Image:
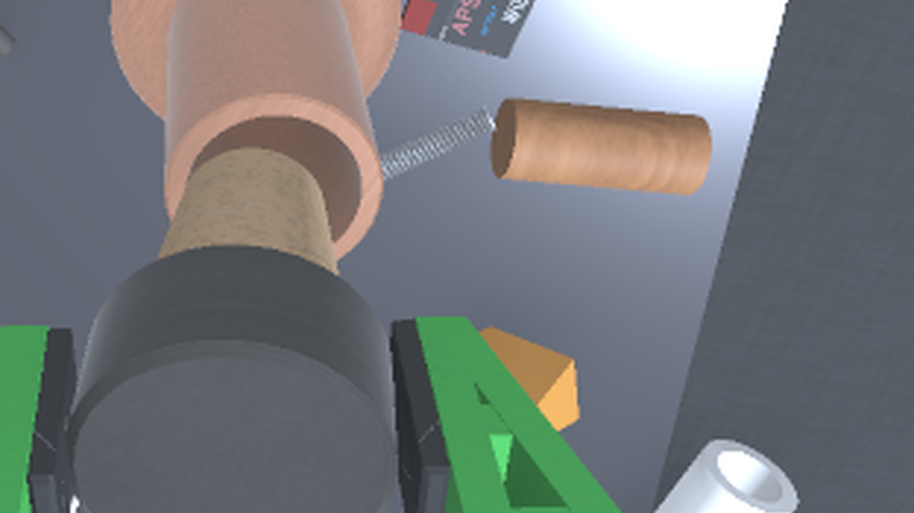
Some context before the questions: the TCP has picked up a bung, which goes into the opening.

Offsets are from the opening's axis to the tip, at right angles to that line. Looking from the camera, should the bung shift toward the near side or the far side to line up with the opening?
Far side
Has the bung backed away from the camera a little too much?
No
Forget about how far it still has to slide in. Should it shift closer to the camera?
No
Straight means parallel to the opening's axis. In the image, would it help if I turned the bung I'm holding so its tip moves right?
No
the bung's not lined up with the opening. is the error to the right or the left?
to the left
